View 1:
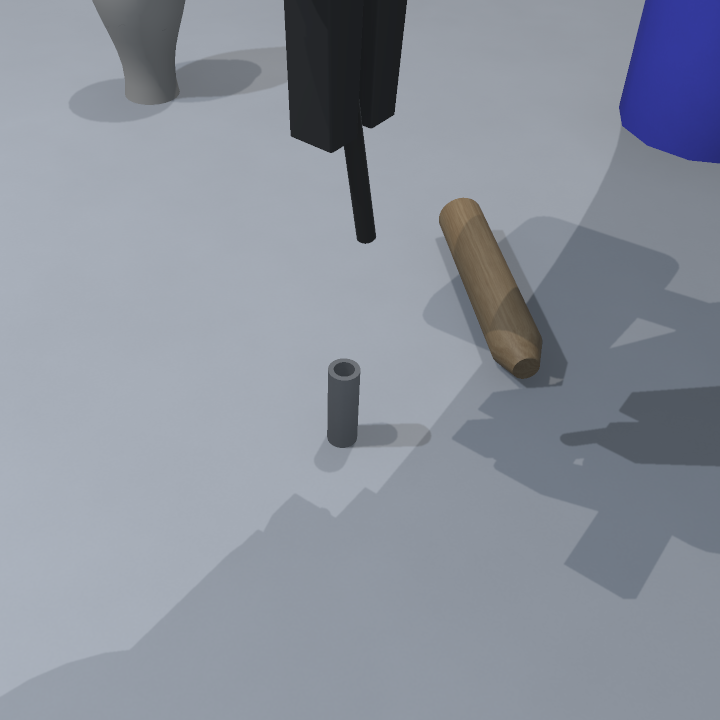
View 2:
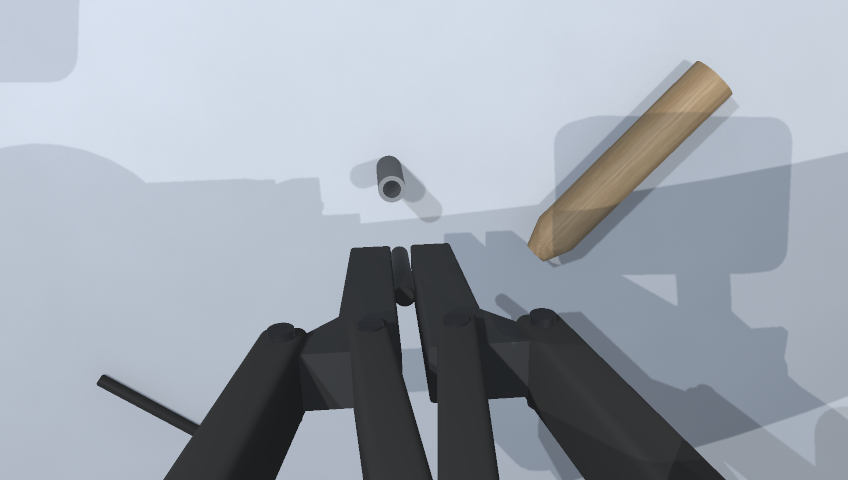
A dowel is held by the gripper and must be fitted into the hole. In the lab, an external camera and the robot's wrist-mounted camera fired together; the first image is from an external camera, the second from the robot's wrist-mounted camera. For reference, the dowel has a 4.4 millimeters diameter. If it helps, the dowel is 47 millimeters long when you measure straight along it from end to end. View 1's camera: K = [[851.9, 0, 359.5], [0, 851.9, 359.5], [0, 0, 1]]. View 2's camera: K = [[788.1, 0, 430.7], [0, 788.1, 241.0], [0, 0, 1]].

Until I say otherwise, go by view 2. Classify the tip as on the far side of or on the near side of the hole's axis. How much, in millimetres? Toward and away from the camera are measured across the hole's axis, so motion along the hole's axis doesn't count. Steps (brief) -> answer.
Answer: View 2: tip at (399, 254), hole at (391, 189)
View 1: tip at (366, 239), hole at (344, 369)
Let g be the gap along the axis, d the offset away from view 2's camera, and s the offset to the right in view 2
s ≈ -0.5 mm
In view 2 it looks 17.0 mm out along the axis: 0.28 g + 0.96 d = 17.0
In view 1 it looks 29.4 mm out along the axis: 0.73 g - 0.35 d + 0.59 s = 29.4
Solving: g = 43.1 mm, d = 5.1 mm
=> 5.1 mm to the far side

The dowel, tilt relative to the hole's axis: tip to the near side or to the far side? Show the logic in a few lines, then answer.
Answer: If it were straight, the dowel would be seen about 21° from end-on
It's seen about 11° from end-on
Its back end leans 21 - 11 = 10° to the near side, so its tip points to the far side
=> far side
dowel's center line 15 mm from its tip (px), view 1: (358, 179)
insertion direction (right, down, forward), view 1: [-0.04, 0.74, 0.67]
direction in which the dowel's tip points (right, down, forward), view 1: [0.12, 0.79, 0.60]
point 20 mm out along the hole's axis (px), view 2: (394, 208)
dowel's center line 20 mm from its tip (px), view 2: (401, 269)
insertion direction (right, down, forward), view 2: [-0.09, -0.34, 0.94]
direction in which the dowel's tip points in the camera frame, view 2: [-0.06, -0.17, 0.98]
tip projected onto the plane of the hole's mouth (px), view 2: (392, 205)
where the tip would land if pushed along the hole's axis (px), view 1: (360, 377)

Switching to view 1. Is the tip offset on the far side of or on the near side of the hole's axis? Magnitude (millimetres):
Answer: 2.9 mm to the near side

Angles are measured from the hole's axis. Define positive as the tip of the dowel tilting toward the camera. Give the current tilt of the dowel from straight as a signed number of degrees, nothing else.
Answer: 5

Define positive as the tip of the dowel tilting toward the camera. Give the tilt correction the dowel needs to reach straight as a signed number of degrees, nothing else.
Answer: -5
